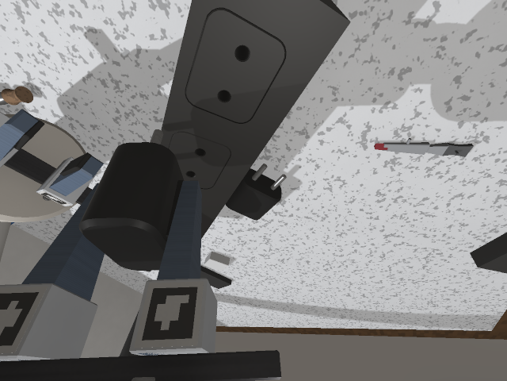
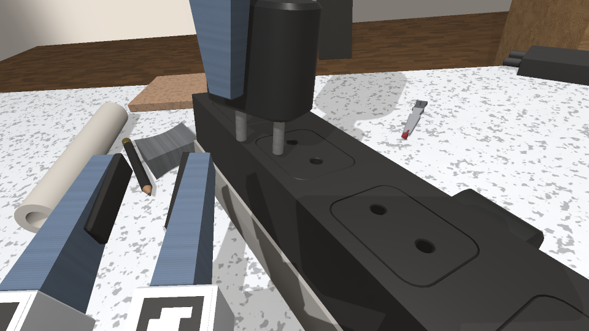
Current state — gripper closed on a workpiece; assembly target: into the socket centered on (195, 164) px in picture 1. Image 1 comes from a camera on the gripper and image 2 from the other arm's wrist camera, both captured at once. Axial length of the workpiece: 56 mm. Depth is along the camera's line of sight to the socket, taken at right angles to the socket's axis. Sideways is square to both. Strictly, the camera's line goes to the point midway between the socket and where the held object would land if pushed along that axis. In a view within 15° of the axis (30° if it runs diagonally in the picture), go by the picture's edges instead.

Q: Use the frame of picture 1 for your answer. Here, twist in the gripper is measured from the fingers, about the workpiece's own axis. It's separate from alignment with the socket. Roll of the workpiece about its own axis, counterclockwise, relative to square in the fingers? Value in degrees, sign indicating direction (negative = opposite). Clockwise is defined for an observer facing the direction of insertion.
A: 0
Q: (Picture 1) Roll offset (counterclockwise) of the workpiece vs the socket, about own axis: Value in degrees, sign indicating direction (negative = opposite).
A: 26
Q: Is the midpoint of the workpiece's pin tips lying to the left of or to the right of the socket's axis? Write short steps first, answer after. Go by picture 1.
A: Tip at (164, 147), socket at (195, 164)
Gap along the axis ≈ 2.7 mm
Pushed straight in, it lands at (165, 144)
Its miss has a component of 33.3 px left
Scale that way ≈ 1.95 px/mm
Offset = 33.3 / 1.95 = 17.1 mm
=> Left
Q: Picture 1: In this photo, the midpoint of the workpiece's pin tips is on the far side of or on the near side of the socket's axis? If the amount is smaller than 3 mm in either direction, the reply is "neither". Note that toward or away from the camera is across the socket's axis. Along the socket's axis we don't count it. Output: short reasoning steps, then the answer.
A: Picture 1: tip at (164, 147), socket at (195, 164)
Picture 2: tip at (259, 146), socket at (303, 151)
Let g be the gap along the axis, d the offset away from picture 1's camera, and s the offset to the right in picture 1
s ≈ -17.0 mm
In picture 1 it looks -5.3 mm out along the axis: 0.72 g + 0.69 d + 0.06 s = -5.3
In picture 2 it looks 0.4 mm out along the axis: 0.88 g - 0.36 d + 0.31 s = 0.4
Solving: g = 2.7 mm, d = -9.1 mm
=> Near side
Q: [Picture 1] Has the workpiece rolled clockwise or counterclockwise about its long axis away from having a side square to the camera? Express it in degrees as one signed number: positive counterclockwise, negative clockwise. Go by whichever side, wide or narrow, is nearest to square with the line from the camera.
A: 27
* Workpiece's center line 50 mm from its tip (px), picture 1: (138, 237)
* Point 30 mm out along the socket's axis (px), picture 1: (187, 208)
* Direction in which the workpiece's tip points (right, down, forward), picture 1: [-0.03, -0.78, 0.62]
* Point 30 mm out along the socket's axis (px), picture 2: (309, 82)
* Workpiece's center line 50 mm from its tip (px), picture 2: (260, 16)
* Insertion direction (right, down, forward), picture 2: [-0.06, 0.85, 0.52]
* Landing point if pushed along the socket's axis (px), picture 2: (259, 151)
